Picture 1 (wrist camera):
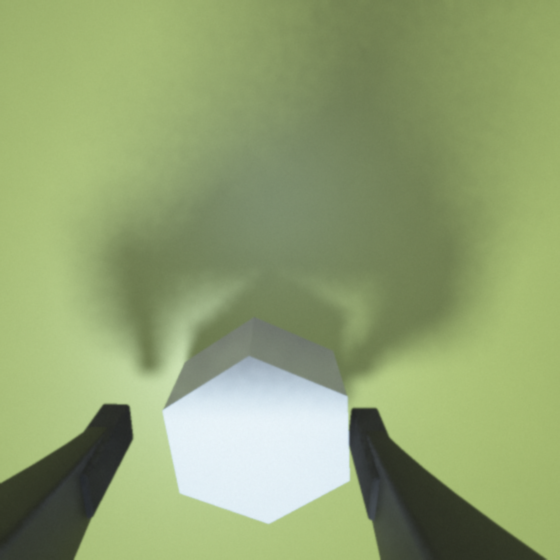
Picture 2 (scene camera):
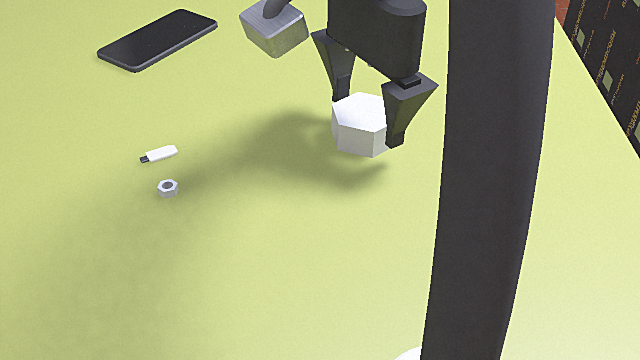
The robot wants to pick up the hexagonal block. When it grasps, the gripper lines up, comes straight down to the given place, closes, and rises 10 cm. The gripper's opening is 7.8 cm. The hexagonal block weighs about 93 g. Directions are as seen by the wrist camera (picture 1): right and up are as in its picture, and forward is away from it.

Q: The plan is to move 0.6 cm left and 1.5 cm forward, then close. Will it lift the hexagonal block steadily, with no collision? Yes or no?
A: No

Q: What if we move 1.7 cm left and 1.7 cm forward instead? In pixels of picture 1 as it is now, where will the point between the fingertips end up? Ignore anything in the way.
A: [203, 406]
